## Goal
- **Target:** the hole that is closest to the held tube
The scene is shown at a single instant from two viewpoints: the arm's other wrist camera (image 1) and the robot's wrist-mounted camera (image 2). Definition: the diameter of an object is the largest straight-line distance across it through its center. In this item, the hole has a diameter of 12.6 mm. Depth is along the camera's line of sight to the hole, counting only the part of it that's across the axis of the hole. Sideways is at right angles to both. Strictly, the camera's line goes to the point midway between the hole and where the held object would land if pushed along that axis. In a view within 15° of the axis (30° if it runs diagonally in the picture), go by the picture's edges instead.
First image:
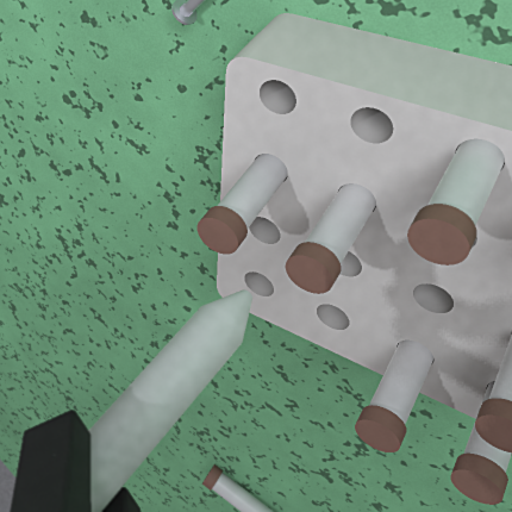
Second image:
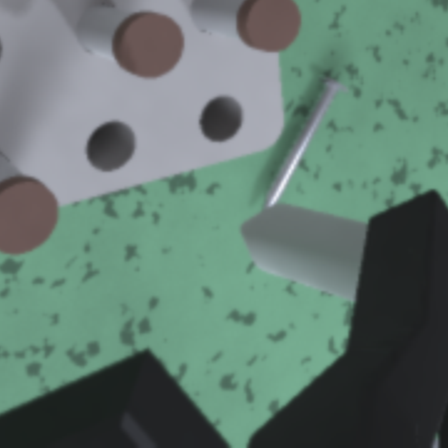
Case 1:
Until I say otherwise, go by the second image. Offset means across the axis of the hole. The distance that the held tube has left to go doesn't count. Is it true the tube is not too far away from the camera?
No

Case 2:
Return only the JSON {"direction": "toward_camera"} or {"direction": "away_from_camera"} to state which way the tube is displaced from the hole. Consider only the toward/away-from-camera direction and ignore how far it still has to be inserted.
{"direction": "away_from_camera"}

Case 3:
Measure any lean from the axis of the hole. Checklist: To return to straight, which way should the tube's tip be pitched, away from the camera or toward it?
The tip should be pitched 2° away from the camera.

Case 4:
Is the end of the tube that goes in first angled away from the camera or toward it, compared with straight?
toward

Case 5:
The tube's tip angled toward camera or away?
toward

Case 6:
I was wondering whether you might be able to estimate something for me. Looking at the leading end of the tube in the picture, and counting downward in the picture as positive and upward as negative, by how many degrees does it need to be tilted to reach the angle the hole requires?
-8°

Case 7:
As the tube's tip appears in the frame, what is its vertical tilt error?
Tip tilted down

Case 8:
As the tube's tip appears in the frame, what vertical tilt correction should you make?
Tip tilted up
